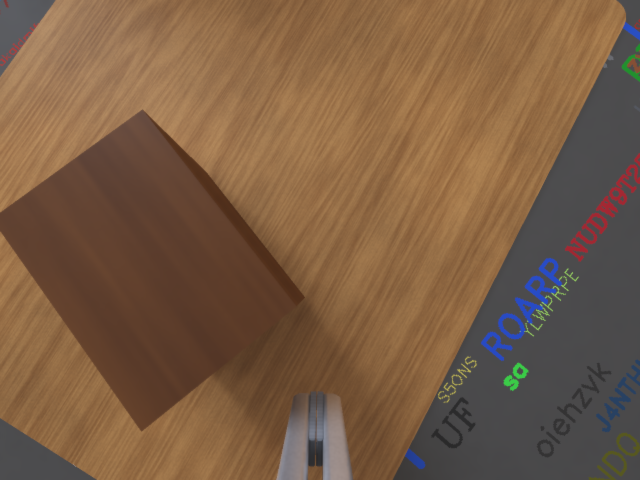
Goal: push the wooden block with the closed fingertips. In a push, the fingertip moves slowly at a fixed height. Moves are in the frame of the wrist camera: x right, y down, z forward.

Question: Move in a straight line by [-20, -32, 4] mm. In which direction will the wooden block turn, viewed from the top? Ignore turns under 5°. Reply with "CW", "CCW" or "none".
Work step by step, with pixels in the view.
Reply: The push goes from [316, 403] to [250, 294].
In the view, it goes mostly up.
The center of mass is at [182, 266].
The push's line passes right of the center of mass.
Pushing up, right of the center of mass, turns it counterclockwise.
Answer: CCW
